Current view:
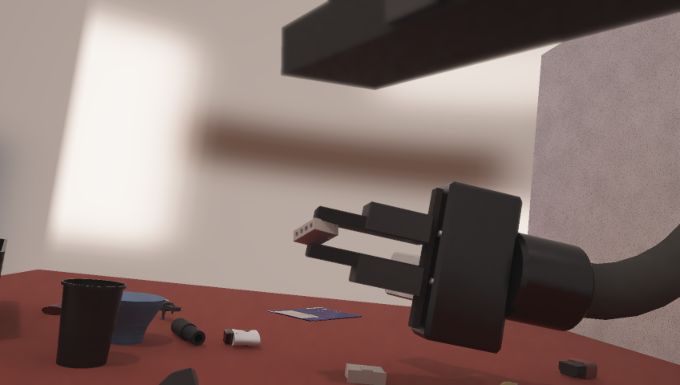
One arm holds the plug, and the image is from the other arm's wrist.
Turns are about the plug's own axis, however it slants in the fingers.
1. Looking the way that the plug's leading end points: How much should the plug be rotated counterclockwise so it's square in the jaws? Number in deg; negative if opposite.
22.5

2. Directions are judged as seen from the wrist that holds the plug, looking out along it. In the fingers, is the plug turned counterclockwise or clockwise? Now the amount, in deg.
22.5° clockwise

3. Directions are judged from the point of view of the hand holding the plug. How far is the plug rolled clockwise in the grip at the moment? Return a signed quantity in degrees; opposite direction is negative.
22.5
